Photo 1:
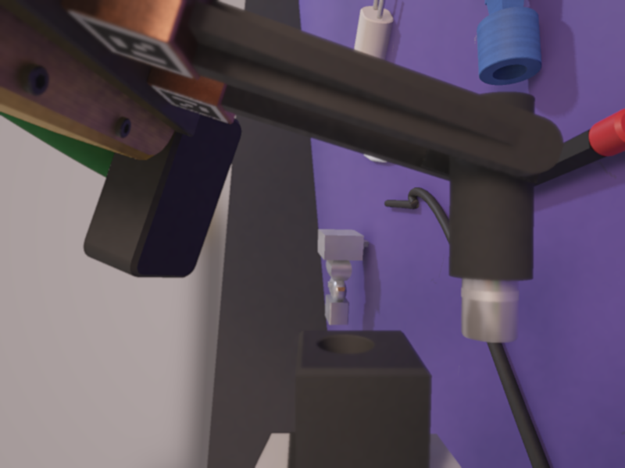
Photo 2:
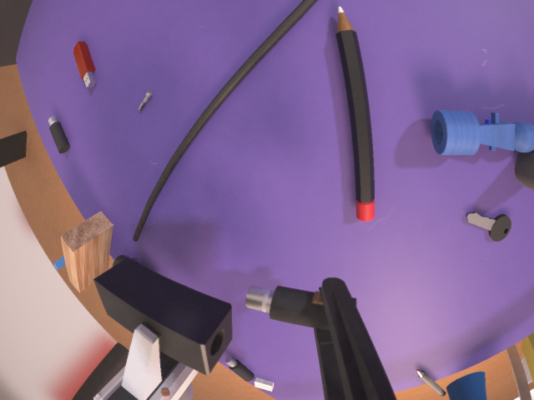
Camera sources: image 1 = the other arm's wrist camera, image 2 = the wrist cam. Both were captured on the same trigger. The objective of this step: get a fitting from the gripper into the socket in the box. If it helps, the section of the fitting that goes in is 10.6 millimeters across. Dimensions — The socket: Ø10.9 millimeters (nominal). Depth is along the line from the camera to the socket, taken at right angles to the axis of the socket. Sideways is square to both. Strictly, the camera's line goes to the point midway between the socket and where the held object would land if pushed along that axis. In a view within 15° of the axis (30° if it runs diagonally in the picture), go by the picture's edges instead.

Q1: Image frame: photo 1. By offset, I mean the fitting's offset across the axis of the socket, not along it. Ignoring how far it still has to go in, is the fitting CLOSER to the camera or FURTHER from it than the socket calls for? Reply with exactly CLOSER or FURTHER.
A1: FURTHER
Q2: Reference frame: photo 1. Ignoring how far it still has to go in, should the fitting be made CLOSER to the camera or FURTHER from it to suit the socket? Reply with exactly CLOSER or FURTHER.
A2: CLOSER
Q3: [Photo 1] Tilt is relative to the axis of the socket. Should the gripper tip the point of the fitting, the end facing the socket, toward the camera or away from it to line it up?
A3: Away from it
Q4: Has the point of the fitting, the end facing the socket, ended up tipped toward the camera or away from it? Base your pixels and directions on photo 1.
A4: Toward the camera
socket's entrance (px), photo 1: (345, 343)
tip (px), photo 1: (489, 336)
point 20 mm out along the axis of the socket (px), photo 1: (345, 242)
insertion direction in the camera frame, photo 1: [0.00, 1.00, 0.09]
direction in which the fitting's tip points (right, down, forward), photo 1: [-0.01, 1.00, 0.01]
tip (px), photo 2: (249, 296)
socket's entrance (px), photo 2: (217, 342)
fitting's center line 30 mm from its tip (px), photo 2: (315, 310)
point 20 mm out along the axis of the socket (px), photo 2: (268, 361)
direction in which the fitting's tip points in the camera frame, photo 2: [-0.95, -0.11, 0.30]
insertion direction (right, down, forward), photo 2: [-0.94, -0.18, 0.28]
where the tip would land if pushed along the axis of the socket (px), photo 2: (247, 295)
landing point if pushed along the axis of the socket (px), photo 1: (489, 341)
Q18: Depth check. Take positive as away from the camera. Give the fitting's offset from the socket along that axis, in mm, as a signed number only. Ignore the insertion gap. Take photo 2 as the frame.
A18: +17
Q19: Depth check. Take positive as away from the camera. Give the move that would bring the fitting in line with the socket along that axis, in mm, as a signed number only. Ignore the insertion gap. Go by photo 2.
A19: -17
